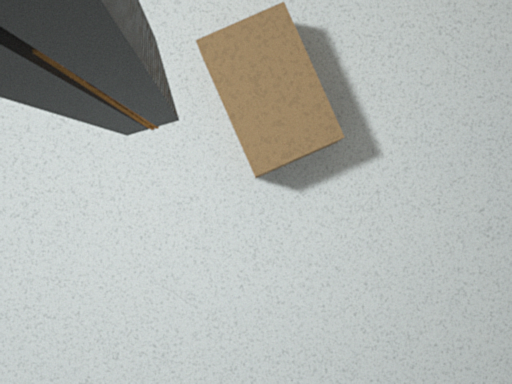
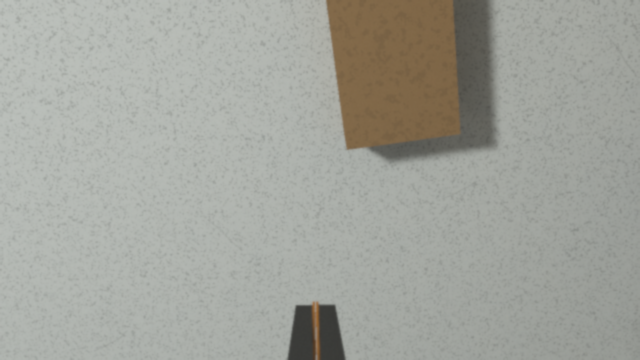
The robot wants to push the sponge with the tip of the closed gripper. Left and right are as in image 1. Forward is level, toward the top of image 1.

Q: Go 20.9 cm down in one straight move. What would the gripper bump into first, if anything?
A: The table
